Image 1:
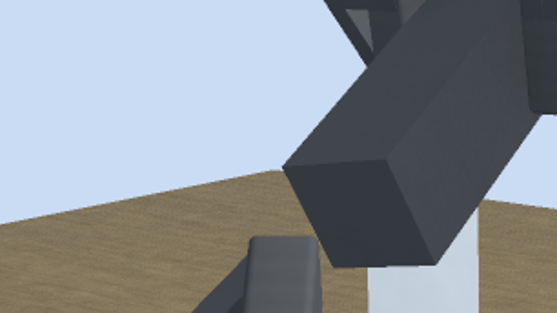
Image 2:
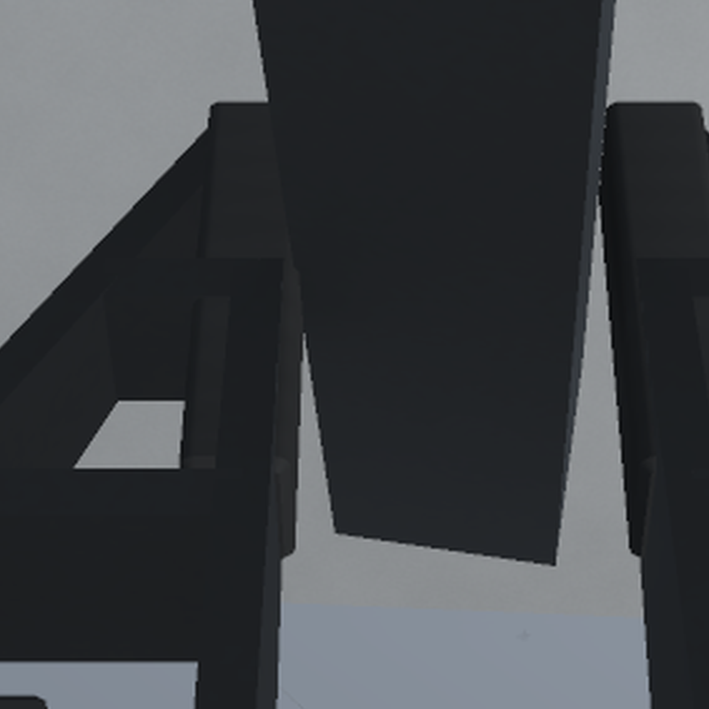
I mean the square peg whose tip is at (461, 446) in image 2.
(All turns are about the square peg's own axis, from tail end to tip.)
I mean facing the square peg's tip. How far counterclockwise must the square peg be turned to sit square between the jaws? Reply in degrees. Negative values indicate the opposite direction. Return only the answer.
-9

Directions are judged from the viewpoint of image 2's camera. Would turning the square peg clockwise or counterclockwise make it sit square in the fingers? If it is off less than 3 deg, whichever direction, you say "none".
counterclockwise

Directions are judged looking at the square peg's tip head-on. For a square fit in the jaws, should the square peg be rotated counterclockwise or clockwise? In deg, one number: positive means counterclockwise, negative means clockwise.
-9

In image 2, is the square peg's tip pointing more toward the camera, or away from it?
away

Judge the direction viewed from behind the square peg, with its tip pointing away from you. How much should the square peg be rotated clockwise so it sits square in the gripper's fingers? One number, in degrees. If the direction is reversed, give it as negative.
-9
